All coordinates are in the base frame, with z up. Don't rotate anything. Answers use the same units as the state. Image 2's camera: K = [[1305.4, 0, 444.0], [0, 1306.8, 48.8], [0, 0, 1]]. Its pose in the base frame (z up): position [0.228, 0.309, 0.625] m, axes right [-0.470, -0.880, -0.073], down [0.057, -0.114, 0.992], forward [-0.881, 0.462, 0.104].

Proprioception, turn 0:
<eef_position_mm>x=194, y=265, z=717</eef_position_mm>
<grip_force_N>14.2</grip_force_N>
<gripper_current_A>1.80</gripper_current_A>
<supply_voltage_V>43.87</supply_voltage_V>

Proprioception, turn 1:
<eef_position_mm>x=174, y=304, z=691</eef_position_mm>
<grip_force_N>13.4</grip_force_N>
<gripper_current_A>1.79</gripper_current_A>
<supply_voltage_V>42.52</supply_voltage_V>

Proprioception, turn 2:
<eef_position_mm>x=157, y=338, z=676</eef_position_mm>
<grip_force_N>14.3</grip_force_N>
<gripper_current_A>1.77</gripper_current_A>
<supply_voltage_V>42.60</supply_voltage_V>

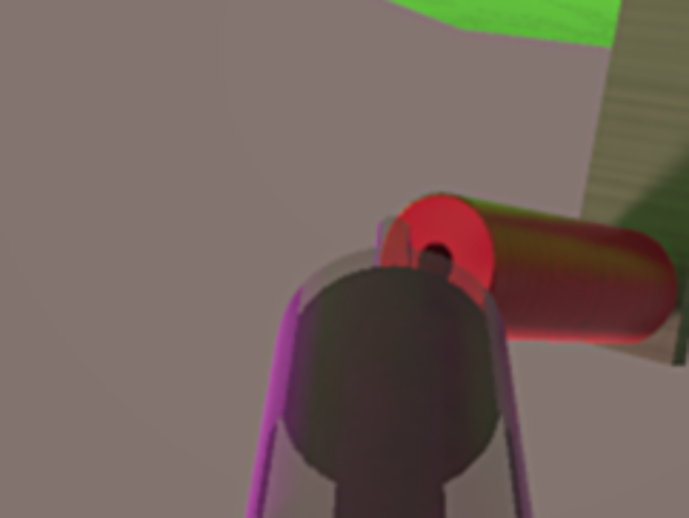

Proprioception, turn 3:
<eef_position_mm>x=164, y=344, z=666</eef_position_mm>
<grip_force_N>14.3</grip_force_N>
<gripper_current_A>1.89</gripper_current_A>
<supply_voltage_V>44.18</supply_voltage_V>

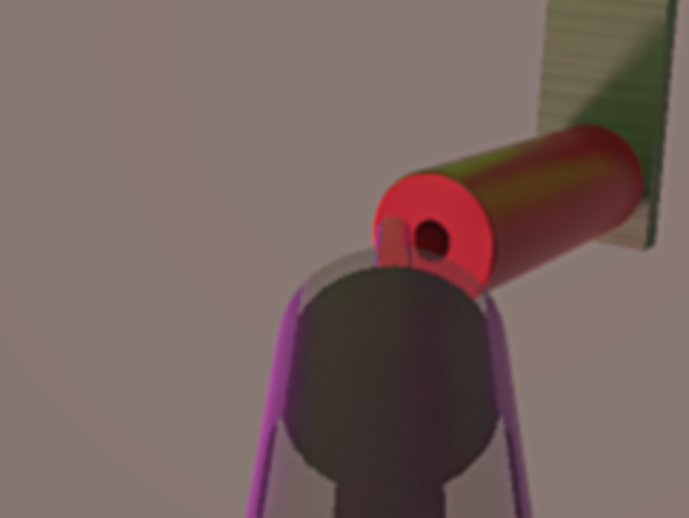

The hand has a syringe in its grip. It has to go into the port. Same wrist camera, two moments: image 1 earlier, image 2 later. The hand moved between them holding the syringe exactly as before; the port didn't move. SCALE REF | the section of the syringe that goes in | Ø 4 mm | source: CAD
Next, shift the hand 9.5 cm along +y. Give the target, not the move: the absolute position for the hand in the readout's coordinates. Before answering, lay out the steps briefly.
Now at x=164, y=344, z=666
Move by x=0, y=95, z=0
x: 164 + 0 = 164
y: 344 + 95 = 439
z: 666 + 0 = 666
So: x=164, y=439, z=666

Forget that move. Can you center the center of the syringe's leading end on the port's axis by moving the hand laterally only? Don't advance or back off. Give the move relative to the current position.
x=0, y=0, z=3

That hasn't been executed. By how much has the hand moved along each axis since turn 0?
x=-30, y=79, z=-51

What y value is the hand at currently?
344
